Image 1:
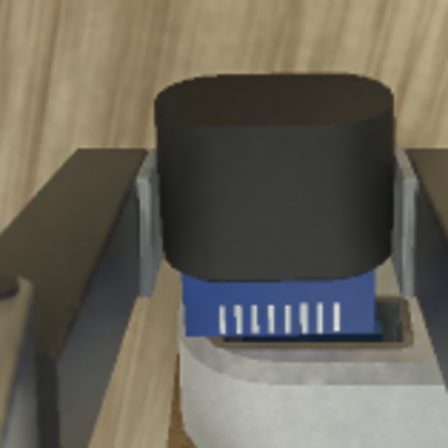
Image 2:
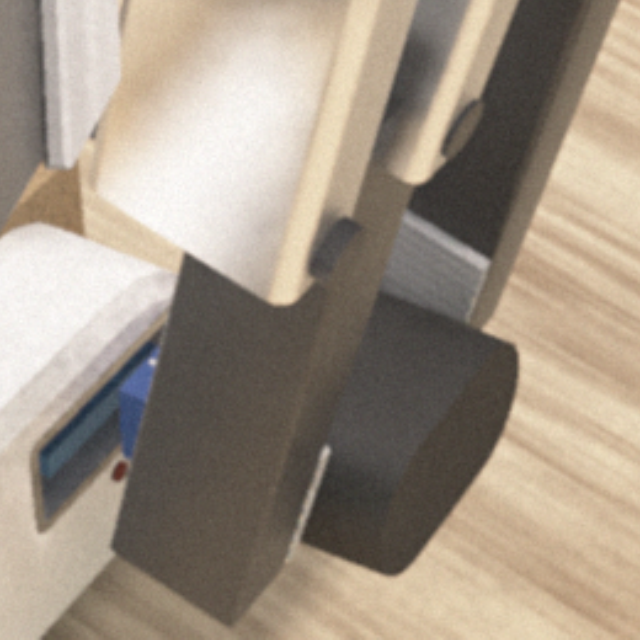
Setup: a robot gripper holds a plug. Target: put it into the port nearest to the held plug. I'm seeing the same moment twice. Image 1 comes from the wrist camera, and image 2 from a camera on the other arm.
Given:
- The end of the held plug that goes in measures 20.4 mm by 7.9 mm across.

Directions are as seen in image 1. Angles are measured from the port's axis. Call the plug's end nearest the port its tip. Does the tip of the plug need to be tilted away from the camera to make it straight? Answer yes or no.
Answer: yes
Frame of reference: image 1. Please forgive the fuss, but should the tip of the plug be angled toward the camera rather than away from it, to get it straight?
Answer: No
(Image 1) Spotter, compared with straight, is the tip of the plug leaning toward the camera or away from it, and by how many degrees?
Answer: Toward the camera, 2°
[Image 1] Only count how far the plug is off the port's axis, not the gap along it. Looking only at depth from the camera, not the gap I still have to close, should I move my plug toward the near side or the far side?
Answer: Toward the far side.
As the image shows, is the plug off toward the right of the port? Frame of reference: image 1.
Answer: No
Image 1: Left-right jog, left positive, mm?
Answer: -3.6 mm
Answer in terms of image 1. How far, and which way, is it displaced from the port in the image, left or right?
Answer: 3.6 mm left
